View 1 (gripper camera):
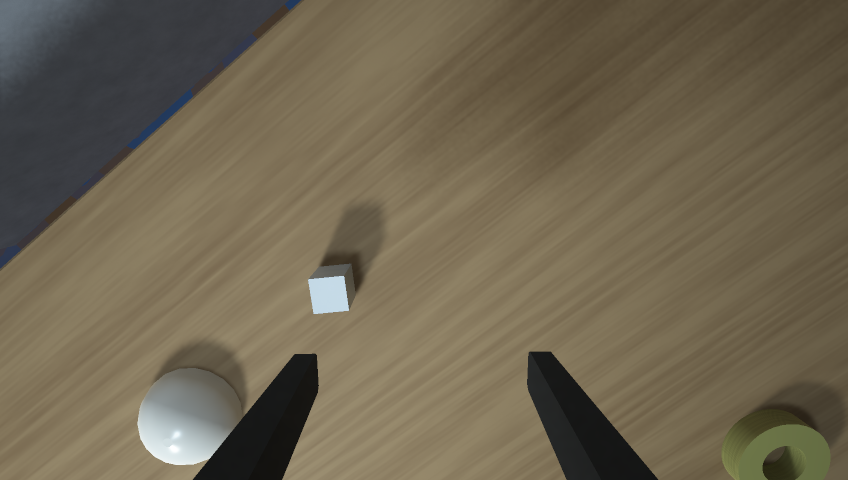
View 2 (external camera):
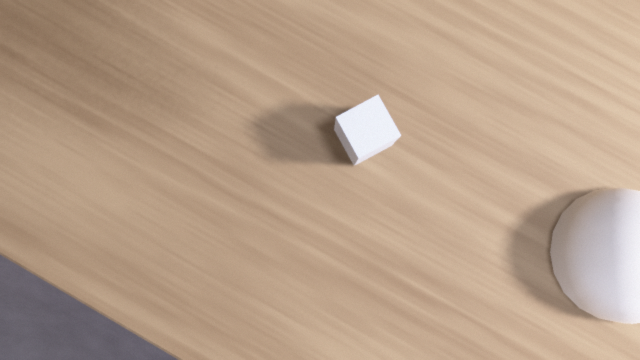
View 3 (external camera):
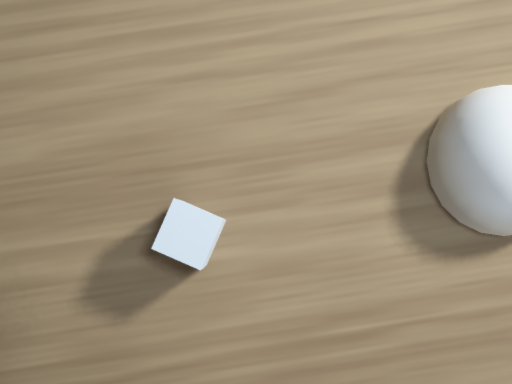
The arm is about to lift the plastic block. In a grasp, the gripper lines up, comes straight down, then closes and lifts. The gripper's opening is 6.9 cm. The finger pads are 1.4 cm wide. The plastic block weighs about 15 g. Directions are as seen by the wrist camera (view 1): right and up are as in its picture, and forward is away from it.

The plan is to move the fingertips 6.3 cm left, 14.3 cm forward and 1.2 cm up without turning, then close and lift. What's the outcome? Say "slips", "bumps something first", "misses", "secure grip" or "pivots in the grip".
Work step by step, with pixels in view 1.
Open fingertips: [274, 288] and [380, 287]
Their height above the table: 2.4 cm
Way in: clear.
The fingers overlap it by 0.6 cm from their tips.
Width at the pads: 2.3 cm
Once gripped, the pads press on it head-on.
Weight: about 15 g
Center of mass: [333, 287], 0.3 cm horizontally from the middle of where it's gripped
The pads can hold that.
Answer: secure grip

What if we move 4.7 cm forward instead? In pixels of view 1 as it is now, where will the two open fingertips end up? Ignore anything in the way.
[343, 338] and [502, 337]

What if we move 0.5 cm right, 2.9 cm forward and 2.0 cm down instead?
[348, 399] and [523, 398]
